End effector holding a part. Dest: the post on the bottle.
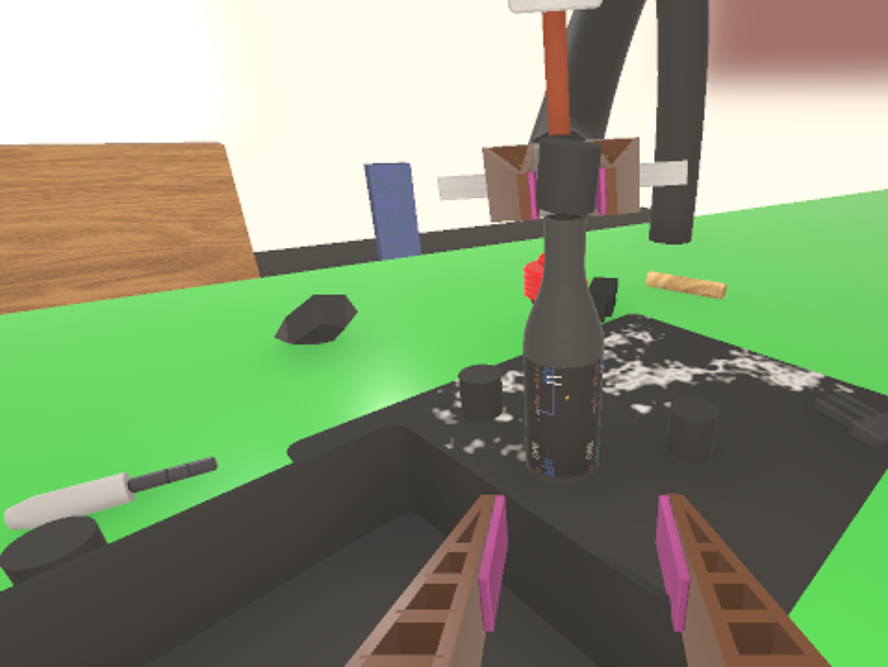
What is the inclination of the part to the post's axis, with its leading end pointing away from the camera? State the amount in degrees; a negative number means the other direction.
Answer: 3
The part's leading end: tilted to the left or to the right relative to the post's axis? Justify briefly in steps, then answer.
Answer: Leading end at (565, 207)
20 mm back along its center line: (570, 151)
If it were straight, that would be at (565, 150)
The difference has a component of 4.5 px to the right
At about 2.78 px/mm, that's 4.5 / 2.78 = 1.6 mm
Its top leans asin(1.6 / 20) = 5° that way, so its leading end points to the left
Answer: Left
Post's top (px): (564, 217)
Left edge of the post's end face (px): (543, 216)
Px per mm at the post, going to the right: 2.7
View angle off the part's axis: 77 degrees
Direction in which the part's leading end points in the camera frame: [-0.10, 0.86, 0.50]
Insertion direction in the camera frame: [-0.02, 0.89, 0.45]
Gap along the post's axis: 2.2 mm
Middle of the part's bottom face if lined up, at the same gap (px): (565, 210)
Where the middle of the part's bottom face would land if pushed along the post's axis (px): (565, 214)
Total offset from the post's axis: 6.4 mm
